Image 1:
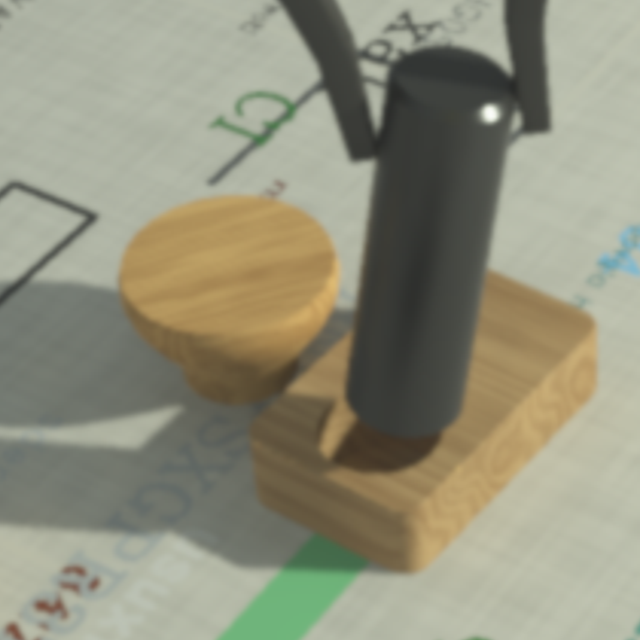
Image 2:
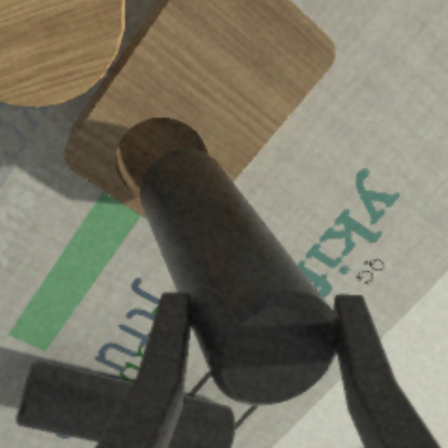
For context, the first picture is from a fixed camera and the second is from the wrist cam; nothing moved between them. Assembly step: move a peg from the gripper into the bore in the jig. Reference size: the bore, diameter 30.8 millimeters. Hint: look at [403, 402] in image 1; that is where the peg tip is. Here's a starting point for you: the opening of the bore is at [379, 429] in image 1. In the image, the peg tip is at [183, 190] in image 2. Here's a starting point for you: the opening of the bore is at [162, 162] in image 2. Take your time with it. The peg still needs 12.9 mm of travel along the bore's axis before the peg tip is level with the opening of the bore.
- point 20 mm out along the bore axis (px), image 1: [374, 369]
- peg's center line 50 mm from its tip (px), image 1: [428, 235]
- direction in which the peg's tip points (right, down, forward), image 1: [-0.16, 0.73, 0.67]
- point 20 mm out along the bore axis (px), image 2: [164, 187]
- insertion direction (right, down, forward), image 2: [-0.12, -0.55, 0.83]
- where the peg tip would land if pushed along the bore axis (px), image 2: [181, 175]
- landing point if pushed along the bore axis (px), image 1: [405, 441]

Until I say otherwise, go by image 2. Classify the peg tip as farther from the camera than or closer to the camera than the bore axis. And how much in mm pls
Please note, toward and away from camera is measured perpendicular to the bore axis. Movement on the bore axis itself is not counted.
farther, 4.8 mm

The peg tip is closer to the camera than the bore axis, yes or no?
no

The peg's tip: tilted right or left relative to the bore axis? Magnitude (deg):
left, 9.8°

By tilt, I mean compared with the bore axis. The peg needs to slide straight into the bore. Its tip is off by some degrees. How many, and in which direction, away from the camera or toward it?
1.8 degrees, away from the camera.
